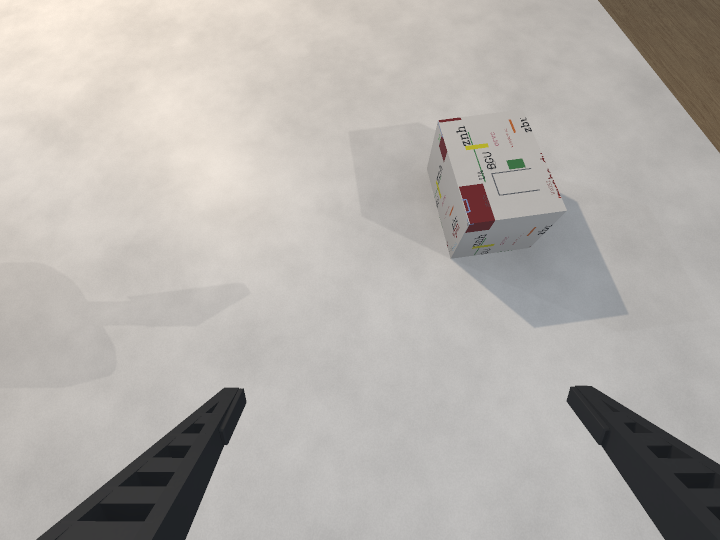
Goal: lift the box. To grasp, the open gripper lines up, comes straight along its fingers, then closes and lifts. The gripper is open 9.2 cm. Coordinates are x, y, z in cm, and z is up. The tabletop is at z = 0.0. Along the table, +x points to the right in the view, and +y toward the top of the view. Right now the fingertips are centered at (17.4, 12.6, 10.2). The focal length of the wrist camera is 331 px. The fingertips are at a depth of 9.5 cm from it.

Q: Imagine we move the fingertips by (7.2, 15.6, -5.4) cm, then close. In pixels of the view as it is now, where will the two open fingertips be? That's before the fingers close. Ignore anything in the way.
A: (426, 125) and (578, 121)

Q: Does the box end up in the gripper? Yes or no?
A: No
